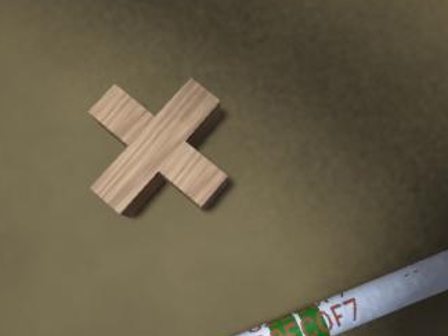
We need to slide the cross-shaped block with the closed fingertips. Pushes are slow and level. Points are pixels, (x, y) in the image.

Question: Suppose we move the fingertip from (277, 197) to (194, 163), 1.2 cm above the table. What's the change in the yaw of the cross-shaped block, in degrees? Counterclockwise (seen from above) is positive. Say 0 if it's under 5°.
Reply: 0
